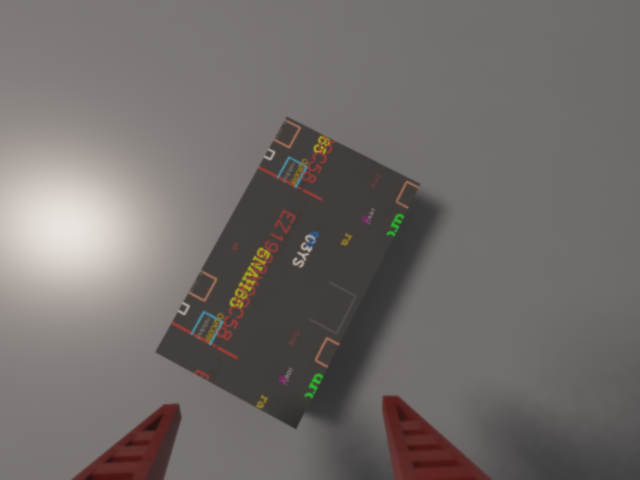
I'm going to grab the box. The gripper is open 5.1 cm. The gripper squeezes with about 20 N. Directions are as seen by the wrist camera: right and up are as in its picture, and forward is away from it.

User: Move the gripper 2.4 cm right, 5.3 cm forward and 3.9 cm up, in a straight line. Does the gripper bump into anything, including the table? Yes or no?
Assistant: Yes

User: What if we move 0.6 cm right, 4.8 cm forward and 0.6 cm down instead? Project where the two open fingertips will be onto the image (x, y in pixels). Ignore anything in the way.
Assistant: [239, 376] and [381, 370]

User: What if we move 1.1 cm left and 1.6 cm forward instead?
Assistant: [160, 388] and [337, 382]

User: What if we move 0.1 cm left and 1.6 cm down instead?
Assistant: [177, 472] and [378, 465]

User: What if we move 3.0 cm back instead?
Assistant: [131, 470] and [403, 460]

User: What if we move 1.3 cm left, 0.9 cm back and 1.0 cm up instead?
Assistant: [109, 381] and [329, 373]

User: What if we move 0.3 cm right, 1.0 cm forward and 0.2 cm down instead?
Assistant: [201, 405] and [387, 398]

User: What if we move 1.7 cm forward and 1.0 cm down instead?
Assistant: [198, 423] and [373, 417]

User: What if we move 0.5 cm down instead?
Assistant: [180, 428] and [382, 421]
